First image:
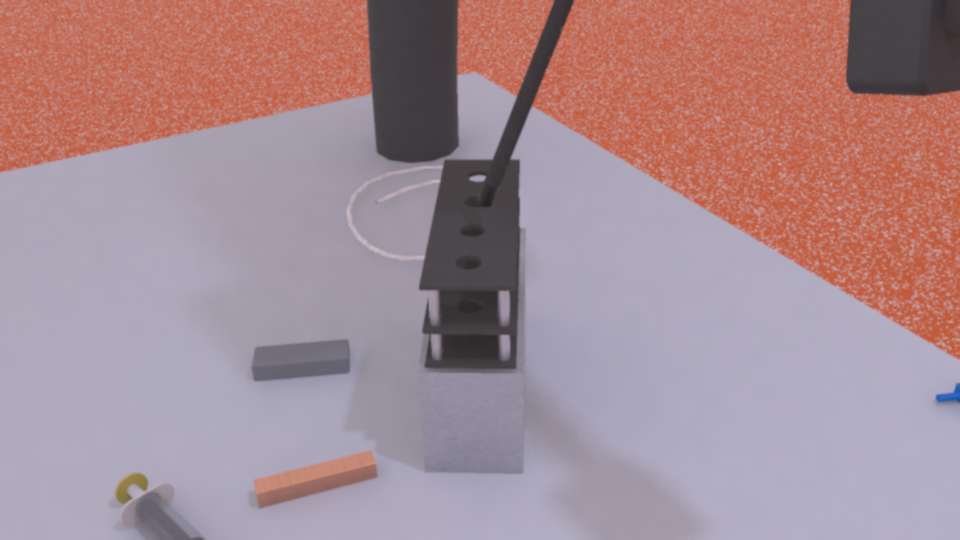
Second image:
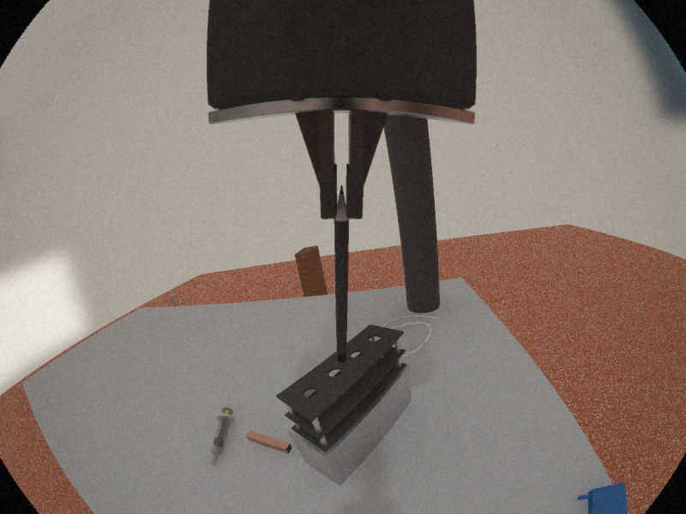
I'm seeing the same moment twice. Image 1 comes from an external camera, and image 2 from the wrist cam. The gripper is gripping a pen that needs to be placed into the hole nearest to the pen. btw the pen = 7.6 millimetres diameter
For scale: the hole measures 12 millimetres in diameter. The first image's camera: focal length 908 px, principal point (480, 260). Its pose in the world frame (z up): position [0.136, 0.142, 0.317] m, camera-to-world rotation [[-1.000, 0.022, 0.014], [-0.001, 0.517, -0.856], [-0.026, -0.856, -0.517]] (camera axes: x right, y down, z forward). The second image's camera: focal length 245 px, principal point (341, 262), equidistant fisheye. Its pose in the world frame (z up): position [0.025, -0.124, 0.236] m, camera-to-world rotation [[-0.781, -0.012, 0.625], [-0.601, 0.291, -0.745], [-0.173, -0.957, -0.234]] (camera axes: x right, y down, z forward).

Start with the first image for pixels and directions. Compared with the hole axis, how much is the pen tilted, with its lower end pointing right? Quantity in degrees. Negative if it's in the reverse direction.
-19
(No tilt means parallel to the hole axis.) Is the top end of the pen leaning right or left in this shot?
Right.
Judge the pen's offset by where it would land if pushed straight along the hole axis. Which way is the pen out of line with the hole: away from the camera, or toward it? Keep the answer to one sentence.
It is out of line away from the camera.
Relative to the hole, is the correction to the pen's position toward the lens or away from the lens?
Toward the lens
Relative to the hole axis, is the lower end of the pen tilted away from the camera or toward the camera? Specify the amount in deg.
Away, 10°
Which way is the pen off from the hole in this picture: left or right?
right
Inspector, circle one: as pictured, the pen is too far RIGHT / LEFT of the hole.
Right
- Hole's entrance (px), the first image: (472, 230)
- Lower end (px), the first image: (484, 203)
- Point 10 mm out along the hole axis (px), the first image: (471, 211)
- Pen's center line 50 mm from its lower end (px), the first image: (518, 116)
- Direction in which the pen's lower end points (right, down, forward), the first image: [-0.30, 0.73, 0.62]
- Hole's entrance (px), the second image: (335, 372)
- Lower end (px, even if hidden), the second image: (341, 359)
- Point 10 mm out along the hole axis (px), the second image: (333, 362)
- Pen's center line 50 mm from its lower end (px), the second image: (341, 316)
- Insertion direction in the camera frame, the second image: [0.17, 0.96, 0.23]
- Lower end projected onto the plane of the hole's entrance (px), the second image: (344, 370)
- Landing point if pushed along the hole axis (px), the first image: (484, 225)
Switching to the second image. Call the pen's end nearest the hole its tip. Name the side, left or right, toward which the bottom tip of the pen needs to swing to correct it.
right
